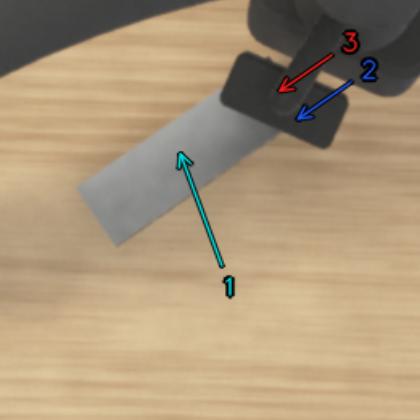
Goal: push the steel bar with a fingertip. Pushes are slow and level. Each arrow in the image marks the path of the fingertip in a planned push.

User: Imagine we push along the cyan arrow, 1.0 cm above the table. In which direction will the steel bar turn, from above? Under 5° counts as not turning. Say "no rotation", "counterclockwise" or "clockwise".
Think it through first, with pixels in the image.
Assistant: The push goes from (222, 266) to (180, 153).
In the image, it goes mostly up.
The center of mass is at (193, 151).
The push's line passes left of the center of mass.
Pushing up, left of the center of mass, turns it clockwise.
Answer: clockwise
